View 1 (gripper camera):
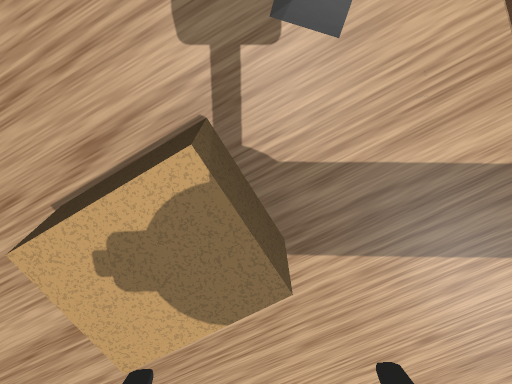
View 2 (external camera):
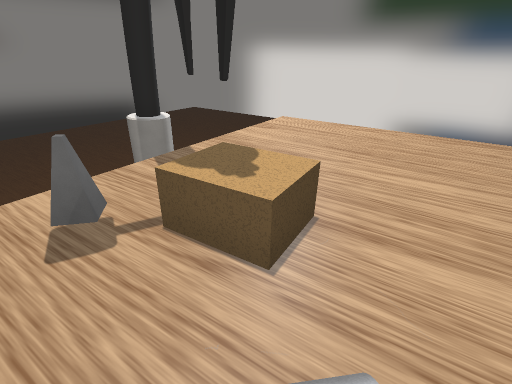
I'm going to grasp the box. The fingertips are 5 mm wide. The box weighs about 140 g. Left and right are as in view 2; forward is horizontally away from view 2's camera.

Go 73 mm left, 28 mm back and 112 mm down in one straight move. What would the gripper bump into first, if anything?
The box
